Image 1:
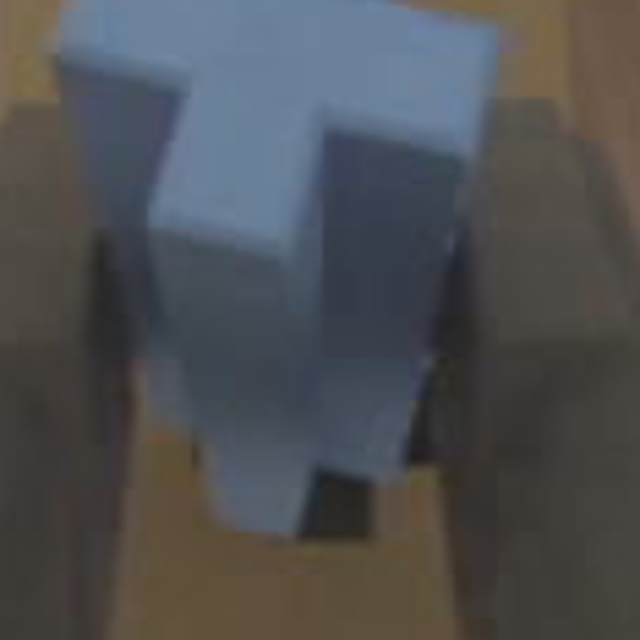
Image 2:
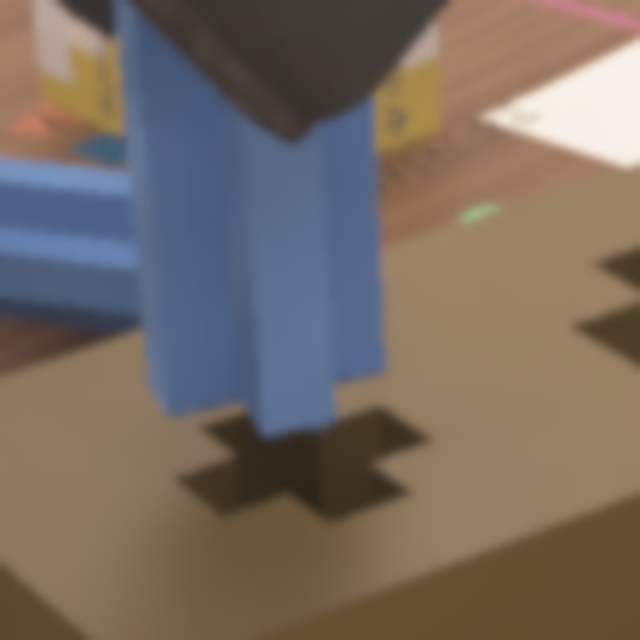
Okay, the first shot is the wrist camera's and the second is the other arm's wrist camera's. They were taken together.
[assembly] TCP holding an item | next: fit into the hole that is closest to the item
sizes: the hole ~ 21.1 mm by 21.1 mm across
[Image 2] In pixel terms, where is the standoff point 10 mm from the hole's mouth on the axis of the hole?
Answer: (297, 355)
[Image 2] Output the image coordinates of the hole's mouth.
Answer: (303, 459)
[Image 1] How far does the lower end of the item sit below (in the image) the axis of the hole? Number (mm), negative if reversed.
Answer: +1
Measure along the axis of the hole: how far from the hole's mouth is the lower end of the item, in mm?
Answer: 7 mm
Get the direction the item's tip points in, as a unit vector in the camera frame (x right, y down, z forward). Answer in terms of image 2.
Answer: [0.12, 0.82, 0.56]
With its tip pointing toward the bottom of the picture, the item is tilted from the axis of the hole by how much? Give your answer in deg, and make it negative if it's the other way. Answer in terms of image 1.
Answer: 0
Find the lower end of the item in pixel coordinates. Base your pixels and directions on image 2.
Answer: (266, 384)
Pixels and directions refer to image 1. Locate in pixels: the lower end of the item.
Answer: (286, 420)
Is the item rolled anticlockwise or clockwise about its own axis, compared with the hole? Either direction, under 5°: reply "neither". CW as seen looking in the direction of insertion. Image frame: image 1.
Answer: clockwise
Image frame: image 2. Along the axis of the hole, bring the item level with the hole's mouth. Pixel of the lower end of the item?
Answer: (270, 451)
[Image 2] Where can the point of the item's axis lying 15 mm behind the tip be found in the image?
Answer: (255, 223)
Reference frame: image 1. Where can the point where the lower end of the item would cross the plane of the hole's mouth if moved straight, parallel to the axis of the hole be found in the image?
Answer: (286, 435)
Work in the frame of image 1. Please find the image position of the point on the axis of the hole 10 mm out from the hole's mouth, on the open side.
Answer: (323, 394)
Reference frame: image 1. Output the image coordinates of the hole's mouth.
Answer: (321, 418)
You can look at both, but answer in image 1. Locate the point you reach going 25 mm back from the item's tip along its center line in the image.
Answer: (284, 356)
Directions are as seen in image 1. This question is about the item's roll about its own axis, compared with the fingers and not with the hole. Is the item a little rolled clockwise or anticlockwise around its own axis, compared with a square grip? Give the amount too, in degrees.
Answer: clockwise, 15°
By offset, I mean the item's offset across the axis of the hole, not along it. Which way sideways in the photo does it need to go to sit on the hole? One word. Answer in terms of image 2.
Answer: right
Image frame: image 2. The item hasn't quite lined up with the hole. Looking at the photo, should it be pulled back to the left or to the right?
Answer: It should be pulled back to the right.
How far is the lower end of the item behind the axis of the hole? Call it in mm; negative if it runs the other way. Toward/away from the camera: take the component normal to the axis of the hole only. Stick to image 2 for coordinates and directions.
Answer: +2
